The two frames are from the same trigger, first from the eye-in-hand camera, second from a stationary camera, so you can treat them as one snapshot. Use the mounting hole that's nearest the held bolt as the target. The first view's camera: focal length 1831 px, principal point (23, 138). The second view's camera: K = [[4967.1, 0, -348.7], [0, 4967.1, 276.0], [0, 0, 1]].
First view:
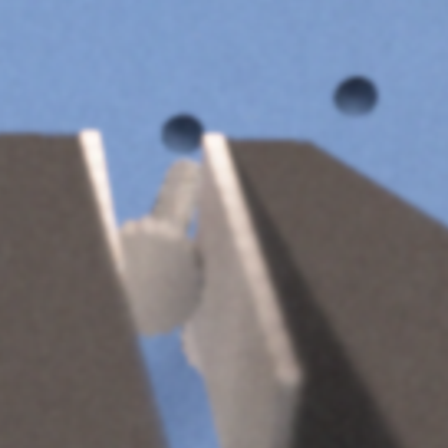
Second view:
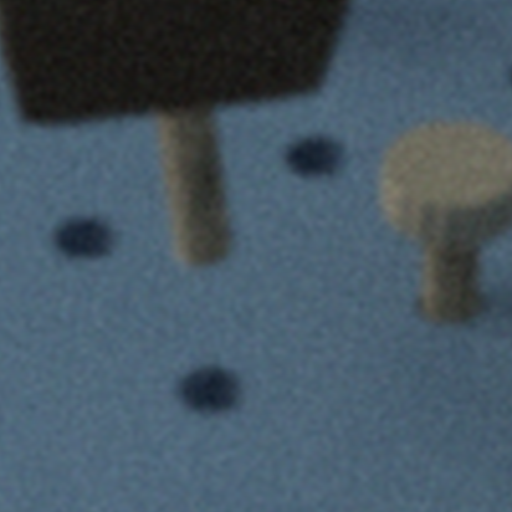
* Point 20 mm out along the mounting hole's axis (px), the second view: (206, 81)
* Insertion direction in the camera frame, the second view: [0.09, 0.77, 0.64]
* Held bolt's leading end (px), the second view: (203, 247)
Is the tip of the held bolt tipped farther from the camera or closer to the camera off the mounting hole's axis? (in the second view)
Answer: Farther
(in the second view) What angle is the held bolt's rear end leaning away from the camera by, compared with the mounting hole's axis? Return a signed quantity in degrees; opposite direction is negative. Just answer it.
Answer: -11
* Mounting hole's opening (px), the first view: (183, 134)
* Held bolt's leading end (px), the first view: (186, 177)
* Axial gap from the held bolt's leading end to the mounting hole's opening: 9.8 mm
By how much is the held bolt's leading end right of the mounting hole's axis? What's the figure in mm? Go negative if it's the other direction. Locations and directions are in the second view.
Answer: -0.3
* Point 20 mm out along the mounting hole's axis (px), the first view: (198, 238)
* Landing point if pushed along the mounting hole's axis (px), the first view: (179, 130)
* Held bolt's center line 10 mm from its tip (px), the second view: (185, 115)
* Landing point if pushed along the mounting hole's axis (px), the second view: (206, 395)
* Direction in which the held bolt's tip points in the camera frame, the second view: [0.17, 0.63, 0.76]
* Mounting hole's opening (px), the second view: (212, 389)
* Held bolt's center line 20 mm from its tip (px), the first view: (154, 261)
